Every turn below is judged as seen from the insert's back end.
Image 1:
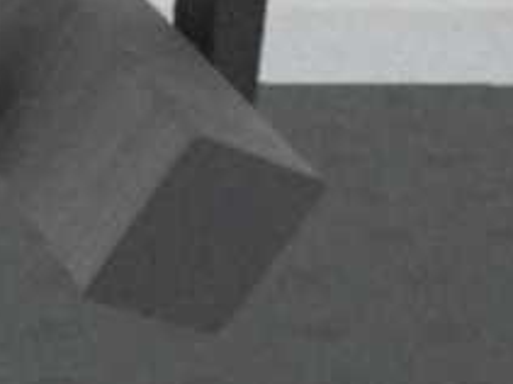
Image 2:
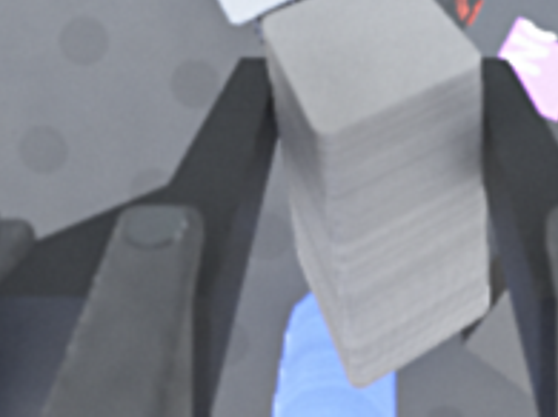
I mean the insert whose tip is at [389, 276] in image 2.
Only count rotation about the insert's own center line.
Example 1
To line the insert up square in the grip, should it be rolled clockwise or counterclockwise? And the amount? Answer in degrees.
Clockwise, 26.2 deg

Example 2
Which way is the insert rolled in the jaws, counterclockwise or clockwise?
Counterclockwise
